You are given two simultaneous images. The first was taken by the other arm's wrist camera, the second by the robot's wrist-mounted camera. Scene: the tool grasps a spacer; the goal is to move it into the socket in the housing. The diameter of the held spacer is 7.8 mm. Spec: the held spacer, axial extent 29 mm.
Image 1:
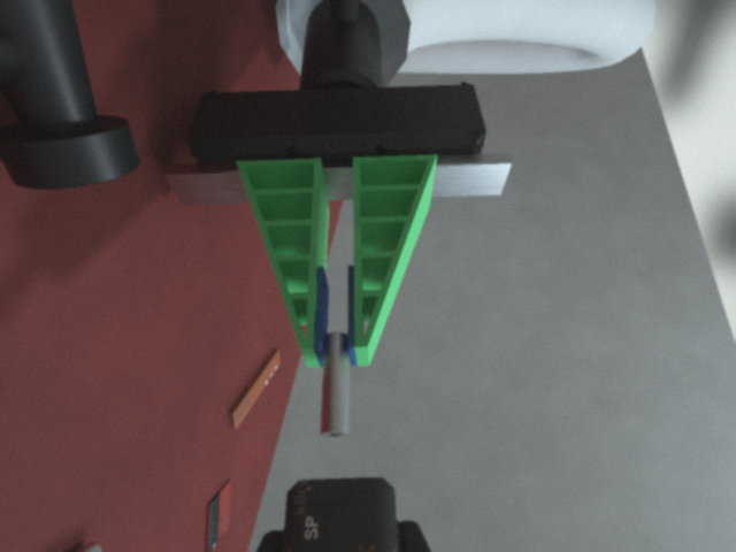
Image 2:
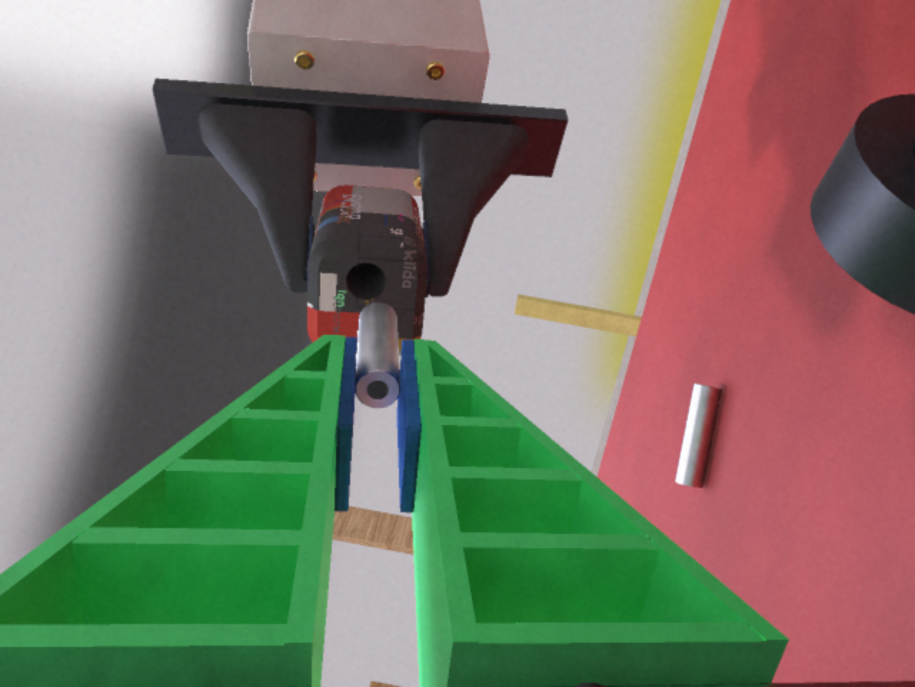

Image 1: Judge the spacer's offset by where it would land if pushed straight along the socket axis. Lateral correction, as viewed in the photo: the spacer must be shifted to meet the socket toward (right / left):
Right

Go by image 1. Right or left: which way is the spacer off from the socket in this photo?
It's off to the left.

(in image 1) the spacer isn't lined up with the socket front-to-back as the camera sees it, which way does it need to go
forward, toward the camera

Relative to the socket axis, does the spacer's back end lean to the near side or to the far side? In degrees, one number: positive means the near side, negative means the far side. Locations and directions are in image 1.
0
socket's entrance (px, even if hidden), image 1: (343, 480)
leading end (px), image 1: (334, 434)
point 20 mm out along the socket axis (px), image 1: (344, 399)
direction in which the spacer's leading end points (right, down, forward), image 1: [0.03, 0.84, -0.54]
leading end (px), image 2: (378, 319)
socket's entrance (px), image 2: (366, 281)
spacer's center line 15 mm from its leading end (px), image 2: (378, 353)
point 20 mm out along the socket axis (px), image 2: (364, 319)
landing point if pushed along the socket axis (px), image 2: (378, 297)
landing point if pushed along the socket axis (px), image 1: (333, 482)
